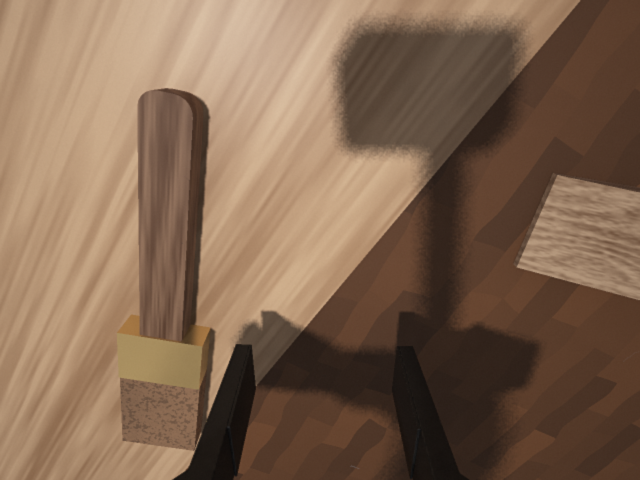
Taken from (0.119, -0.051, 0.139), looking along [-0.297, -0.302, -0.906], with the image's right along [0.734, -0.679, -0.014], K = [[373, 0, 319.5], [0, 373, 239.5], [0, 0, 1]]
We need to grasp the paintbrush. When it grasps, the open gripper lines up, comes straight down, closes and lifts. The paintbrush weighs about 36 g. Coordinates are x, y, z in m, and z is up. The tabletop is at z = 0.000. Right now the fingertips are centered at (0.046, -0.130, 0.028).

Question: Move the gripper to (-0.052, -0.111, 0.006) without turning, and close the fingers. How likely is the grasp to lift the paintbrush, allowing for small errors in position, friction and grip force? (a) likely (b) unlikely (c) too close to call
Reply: a

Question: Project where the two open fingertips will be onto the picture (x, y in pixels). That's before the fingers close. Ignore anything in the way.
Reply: (104, 413) and (211, 414)

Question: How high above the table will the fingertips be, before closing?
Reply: 0.006 m
